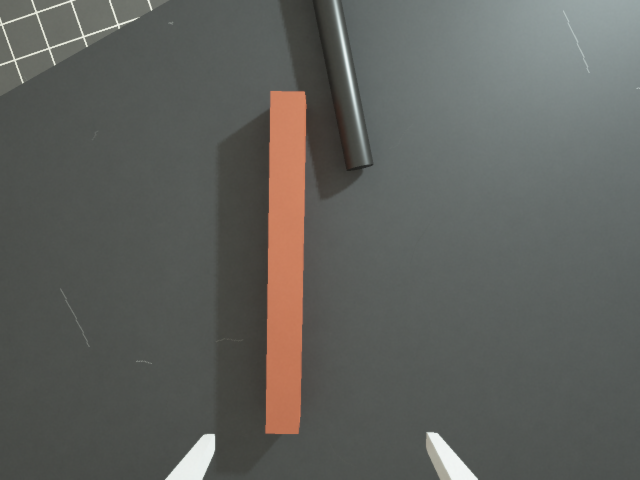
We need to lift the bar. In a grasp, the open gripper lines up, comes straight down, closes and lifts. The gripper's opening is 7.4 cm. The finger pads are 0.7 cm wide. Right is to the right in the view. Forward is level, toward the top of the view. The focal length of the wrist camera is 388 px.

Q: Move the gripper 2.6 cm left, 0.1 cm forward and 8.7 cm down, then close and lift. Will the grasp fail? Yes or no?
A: No
